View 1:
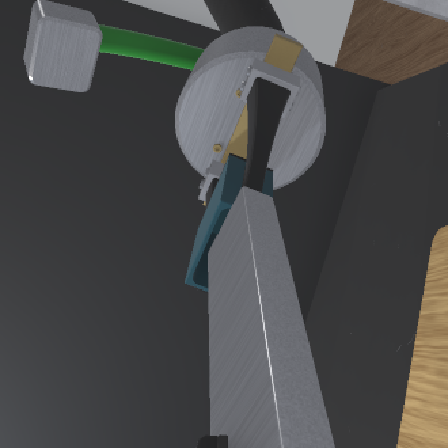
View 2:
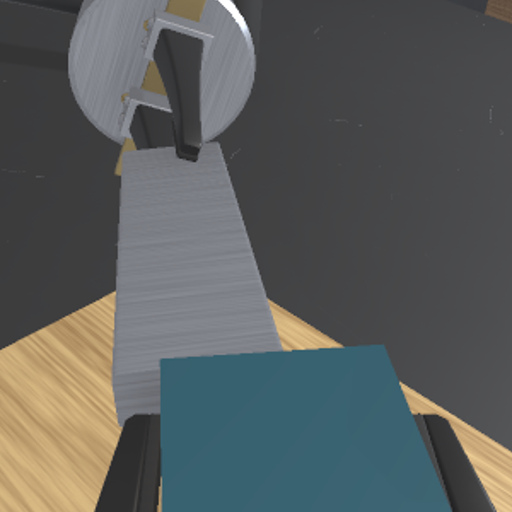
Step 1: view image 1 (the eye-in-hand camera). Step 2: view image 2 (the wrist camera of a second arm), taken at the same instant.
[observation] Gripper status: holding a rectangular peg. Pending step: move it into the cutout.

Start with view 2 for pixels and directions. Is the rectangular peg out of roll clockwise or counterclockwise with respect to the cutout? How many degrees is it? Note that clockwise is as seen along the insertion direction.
clockwise, 3 degrees
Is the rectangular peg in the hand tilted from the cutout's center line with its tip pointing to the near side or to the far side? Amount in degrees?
near side, 6 degrees
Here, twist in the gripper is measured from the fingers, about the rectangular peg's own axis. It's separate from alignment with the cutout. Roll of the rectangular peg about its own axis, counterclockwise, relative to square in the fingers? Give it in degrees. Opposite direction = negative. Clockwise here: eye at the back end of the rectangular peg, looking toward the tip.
-23
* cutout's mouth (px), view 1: [226, 253]
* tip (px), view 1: [239, 227]
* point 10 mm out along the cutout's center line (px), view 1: [224, 268]
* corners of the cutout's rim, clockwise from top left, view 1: [223, 205], [266, 222], [229, 296], [189, 281]
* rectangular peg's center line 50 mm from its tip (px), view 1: [250, 318]
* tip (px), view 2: [201, 391]
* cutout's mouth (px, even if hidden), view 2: [271, 391]
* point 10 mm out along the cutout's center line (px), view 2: [263, 350]
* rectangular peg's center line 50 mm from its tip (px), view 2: [183, 250]
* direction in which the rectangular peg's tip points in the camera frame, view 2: [0.12, 0.38, -0.92]
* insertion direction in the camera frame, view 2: [0.09, 0.48, -0.87]
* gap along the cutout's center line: 1.2 mm
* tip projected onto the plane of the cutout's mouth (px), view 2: [201, 396]
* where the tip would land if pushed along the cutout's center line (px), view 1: [239, 226]
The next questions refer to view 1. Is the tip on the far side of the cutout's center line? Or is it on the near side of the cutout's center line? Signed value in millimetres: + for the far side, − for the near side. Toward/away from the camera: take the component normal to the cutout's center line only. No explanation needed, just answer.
-11.6
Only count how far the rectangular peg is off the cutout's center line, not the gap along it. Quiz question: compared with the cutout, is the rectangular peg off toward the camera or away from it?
Toward it
